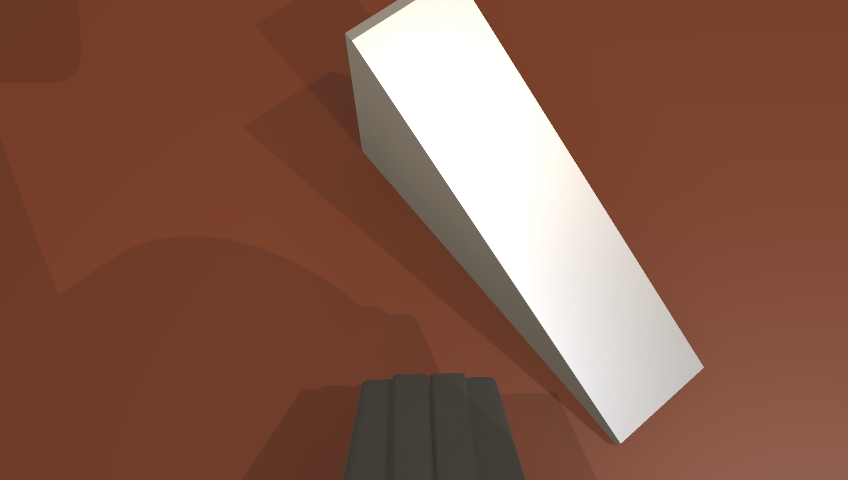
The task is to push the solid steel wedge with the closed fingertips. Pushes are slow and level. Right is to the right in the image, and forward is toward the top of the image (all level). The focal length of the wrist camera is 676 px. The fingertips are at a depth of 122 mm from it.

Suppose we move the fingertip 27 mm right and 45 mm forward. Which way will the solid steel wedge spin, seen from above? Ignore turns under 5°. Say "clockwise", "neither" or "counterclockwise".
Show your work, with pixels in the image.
The push goes from [428, 419] to [560, 193].
In the image, it goes mostly up.
The center of mass is at [491, 186].
The push's line passes right of the center of mass.
Pushing up, right of the center of mass, turns it counterclockwise.
Answer: counterclockwise
